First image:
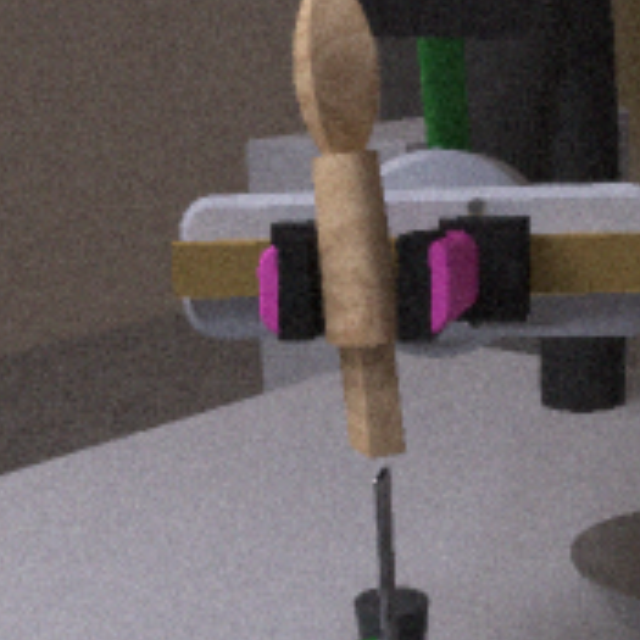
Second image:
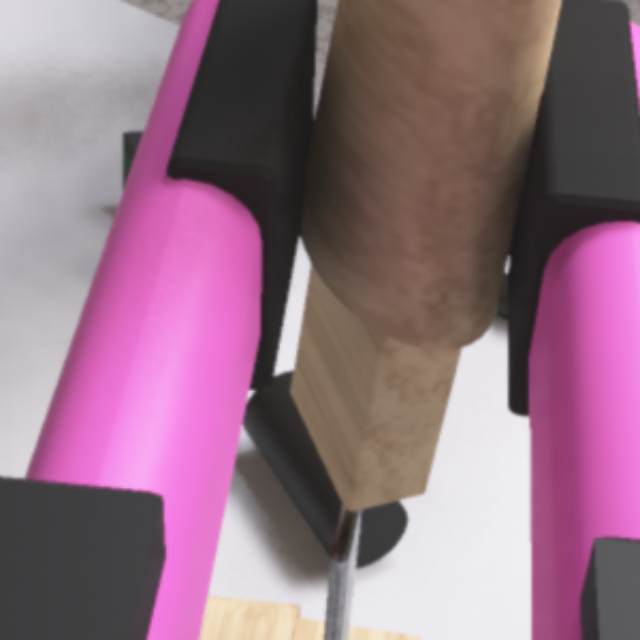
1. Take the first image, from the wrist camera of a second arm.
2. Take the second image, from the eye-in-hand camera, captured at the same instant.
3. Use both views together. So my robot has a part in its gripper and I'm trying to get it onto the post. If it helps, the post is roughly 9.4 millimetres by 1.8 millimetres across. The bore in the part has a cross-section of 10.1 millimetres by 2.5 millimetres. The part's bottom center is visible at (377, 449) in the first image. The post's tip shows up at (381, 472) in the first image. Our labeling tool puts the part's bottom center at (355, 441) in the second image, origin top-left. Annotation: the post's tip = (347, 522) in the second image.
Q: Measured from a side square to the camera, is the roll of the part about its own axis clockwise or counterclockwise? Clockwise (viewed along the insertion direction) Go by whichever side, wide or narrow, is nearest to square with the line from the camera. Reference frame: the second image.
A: Counterclockwise
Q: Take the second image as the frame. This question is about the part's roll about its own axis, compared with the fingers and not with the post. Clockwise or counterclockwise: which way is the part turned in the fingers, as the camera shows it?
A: counterclockwise
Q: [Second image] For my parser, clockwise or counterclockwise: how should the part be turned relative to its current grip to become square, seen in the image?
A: clockwise
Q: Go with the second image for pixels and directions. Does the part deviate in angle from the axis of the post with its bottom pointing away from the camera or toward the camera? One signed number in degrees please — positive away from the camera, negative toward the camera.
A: 4.5
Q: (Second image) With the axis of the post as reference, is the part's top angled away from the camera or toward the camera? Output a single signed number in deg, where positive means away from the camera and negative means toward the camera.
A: -4.5
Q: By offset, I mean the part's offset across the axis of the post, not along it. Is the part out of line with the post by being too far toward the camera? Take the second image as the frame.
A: No
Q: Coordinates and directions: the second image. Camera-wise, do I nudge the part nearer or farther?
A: nearer
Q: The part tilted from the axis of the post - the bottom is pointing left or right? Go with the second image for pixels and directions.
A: Left
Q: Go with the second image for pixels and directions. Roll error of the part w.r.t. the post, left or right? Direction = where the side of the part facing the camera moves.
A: Right
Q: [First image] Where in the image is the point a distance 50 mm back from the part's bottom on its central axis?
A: (351, 217)
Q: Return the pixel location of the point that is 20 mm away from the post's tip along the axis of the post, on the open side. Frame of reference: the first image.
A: (377, 384)
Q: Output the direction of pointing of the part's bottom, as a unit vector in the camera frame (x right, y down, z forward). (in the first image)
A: [0.12, 0.98, 0.18]
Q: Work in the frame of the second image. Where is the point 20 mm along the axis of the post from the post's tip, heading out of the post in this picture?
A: (362, 359)
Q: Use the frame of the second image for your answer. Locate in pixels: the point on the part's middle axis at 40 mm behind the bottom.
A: (425, 100)
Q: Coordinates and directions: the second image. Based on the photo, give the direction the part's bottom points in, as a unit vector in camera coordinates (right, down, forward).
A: [-0.15, 0.80, 0.57]
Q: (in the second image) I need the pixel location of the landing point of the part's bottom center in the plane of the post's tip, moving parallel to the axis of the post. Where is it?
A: (351, 490)
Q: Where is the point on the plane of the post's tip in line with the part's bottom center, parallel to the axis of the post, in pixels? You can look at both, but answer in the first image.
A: (378, 478)
